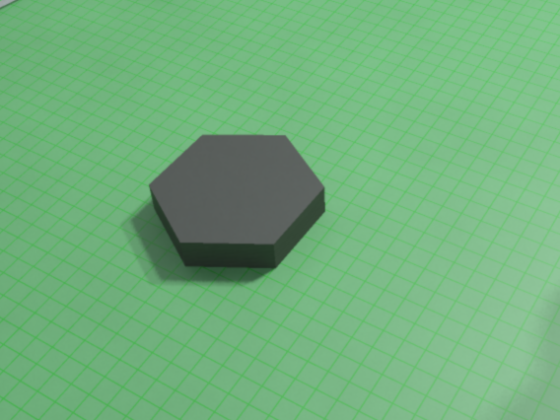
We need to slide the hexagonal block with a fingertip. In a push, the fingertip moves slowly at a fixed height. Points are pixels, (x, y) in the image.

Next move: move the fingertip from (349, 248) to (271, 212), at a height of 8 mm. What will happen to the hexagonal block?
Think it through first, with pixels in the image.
In the image, it goes mostly left.
The center of mass is at (237, 198).
The push's line passes through the center of mass.
Pushing left, through the center of mass, slides it with almost no turn.
Answer: It slides along with almost no turn.
